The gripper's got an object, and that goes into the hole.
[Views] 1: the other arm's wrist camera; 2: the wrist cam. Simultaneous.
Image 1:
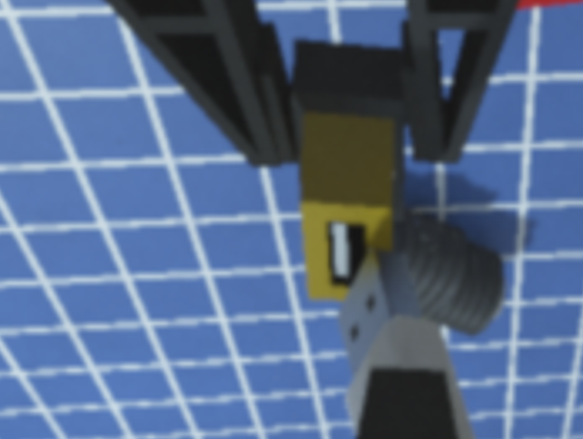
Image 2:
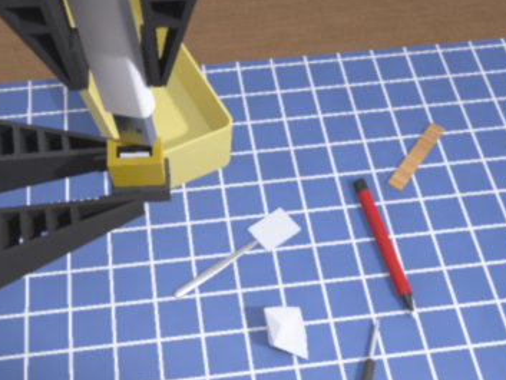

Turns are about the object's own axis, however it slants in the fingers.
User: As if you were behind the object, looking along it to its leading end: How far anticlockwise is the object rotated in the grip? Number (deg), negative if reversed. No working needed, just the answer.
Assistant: -24
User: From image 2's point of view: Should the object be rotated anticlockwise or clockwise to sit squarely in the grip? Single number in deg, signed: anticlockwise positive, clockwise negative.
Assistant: 24
